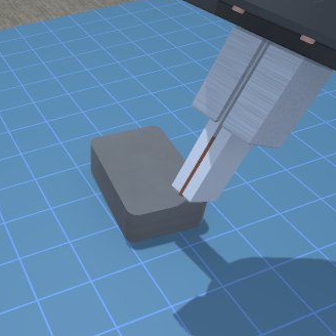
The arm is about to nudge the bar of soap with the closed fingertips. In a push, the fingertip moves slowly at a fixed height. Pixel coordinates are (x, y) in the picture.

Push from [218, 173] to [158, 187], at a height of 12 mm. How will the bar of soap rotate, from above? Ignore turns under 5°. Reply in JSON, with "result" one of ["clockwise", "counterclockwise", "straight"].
{"result": "clockwise"}
